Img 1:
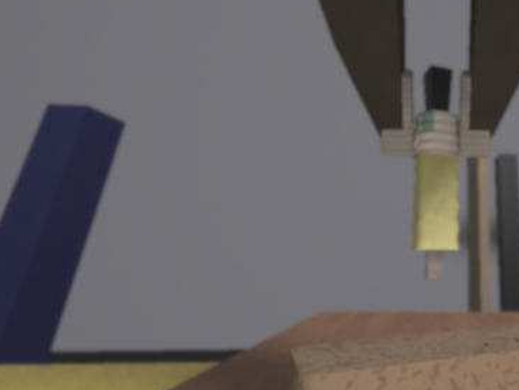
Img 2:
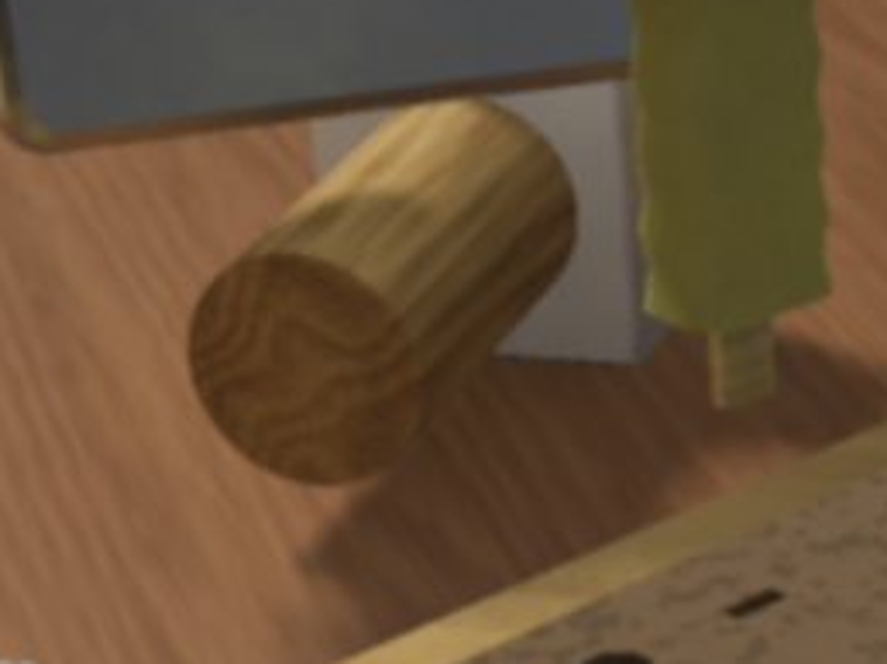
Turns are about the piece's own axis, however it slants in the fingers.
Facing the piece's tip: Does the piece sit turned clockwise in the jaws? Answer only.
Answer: yes

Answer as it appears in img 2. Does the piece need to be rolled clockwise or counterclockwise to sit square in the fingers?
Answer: clockwise

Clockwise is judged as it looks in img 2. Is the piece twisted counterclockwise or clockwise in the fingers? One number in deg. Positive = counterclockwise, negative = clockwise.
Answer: 21

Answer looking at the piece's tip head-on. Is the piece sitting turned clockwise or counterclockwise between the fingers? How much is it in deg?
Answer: clockwise, 21°
